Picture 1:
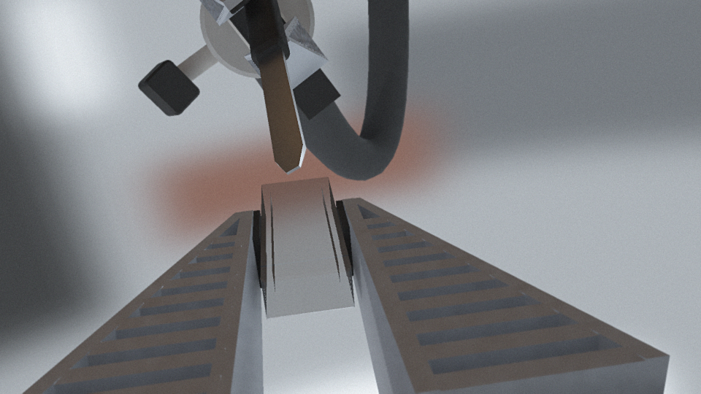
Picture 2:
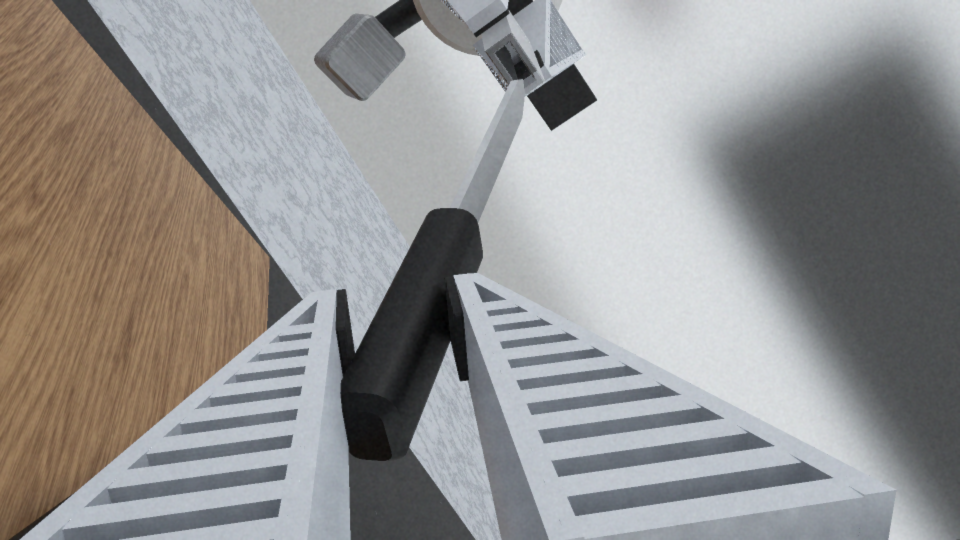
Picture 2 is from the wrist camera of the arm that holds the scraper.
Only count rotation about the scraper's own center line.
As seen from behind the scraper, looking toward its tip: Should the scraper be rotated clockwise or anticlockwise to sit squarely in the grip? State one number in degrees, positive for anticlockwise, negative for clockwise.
-6.0

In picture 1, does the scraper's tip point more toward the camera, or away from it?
Toward

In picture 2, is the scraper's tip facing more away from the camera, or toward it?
Away

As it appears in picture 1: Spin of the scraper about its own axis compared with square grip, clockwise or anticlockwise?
Clockwise

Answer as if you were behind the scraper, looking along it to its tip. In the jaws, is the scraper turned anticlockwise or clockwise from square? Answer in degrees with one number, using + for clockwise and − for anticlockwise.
-6.0
